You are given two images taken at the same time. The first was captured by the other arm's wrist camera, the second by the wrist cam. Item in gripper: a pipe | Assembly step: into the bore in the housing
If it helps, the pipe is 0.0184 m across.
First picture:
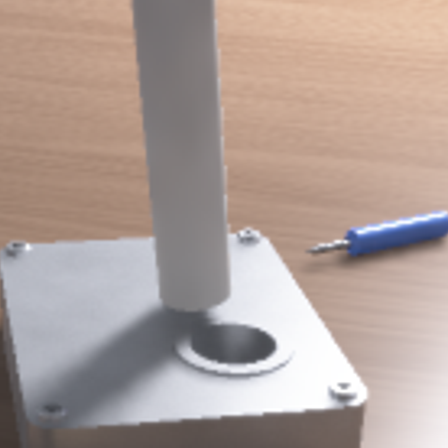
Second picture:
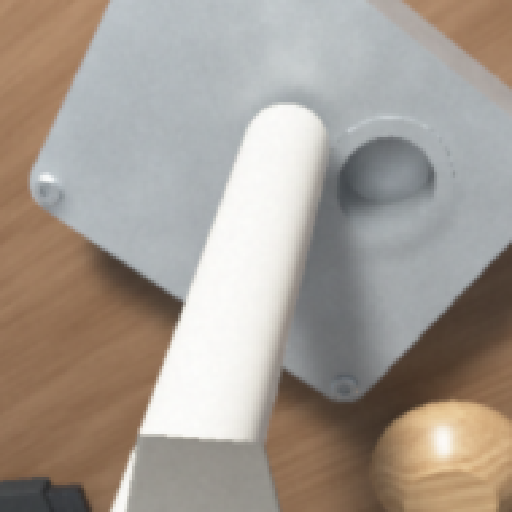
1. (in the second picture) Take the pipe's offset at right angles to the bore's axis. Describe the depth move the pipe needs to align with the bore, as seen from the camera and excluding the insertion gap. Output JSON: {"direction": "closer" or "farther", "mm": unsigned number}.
{"direction": "farther", "mm": 5.2}
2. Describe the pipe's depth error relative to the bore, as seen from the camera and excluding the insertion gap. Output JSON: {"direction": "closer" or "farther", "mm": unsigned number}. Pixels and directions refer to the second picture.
{"direction": "closer", "mm": 5.2}
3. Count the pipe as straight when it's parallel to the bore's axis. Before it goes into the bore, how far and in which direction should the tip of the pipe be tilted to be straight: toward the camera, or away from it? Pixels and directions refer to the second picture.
7° away from the camera
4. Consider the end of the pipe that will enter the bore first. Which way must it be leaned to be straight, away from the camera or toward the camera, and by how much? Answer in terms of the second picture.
Away from the camera, 7°
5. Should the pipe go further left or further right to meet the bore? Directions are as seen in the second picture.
right
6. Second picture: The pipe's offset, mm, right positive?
-22.6 mm
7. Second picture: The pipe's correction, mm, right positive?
22.6 mm
